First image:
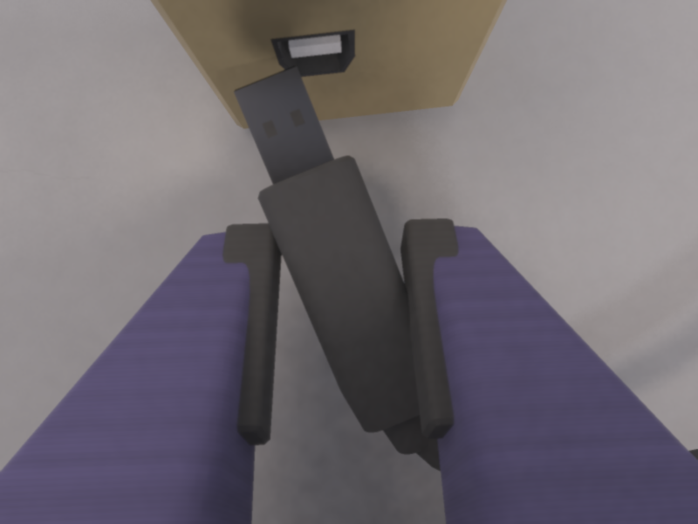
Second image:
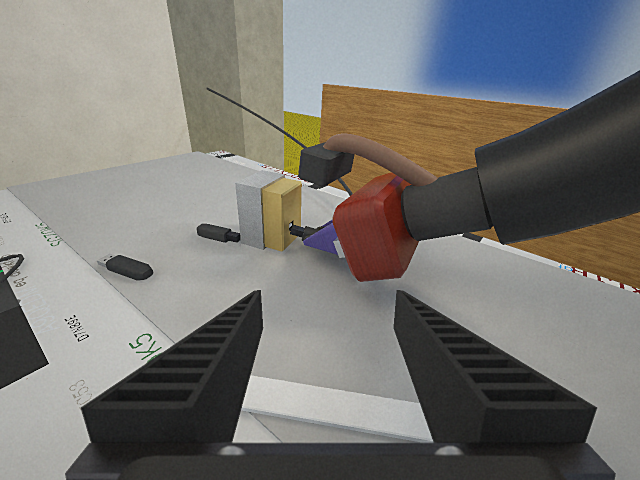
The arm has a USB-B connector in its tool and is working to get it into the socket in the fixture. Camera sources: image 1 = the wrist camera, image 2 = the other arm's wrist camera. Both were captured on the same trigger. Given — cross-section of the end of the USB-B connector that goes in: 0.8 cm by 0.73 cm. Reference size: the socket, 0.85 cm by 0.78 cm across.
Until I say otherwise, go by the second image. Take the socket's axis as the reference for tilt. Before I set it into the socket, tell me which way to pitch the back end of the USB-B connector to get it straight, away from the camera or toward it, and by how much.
Toward the camera by 20°

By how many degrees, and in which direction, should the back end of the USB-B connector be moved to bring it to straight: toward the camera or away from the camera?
20°, toward the camera

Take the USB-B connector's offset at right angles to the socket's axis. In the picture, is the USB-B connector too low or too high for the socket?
It's too low in the picture.

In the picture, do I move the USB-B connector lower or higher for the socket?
Move it higher in the picture.

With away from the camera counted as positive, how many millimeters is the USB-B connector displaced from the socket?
-5.5 mm

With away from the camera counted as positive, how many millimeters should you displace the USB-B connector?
5.5 mm

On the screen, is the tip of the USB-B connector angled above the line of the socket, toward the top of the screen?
Yes
